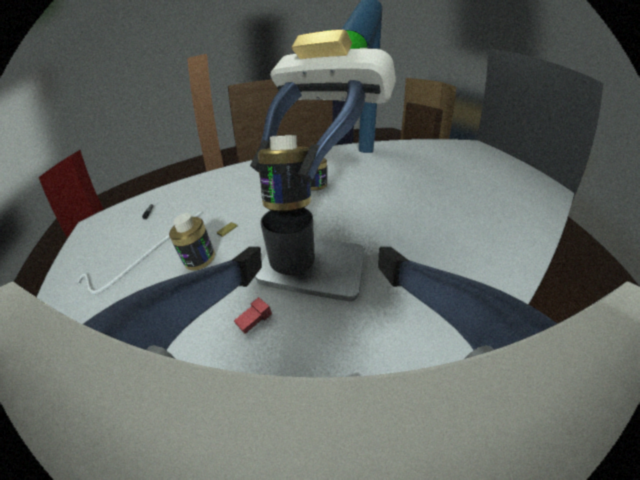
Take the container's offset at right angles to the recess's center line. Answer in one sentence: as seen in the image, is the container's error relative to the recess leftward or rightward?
Its error is rightward.
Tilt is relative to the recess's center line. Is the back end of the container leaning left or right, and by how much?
Right, 2°
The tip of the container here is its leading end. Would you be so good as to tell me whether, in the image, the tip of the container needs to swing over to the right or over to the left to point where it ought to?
It needs to swing 2° over to the right.
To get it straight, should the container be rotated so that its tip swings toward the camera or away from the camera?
Away from the camera
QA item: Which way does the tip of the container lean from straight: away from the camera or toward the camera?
The tip leans 11° toward the camera.
